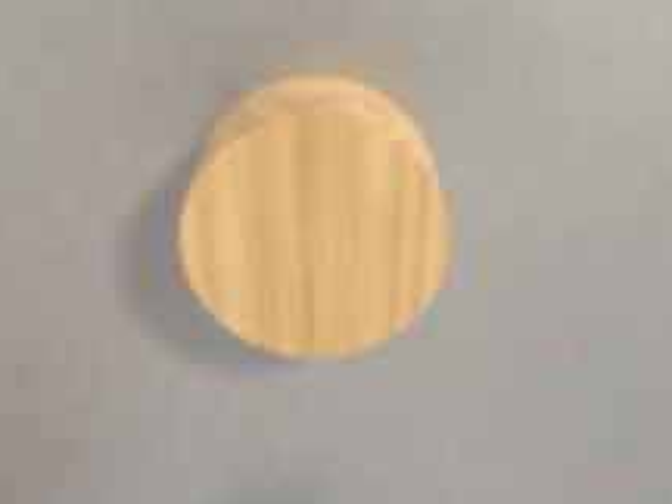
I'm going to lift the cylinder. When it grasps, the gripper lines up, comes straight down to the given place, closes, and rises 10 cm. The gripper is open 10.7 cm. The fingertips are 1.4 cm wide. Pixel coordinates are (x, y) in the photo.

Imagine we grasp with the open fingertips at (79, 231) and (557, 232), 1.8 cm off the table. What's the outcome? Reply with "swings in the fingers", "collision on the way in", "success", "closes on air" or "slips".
success
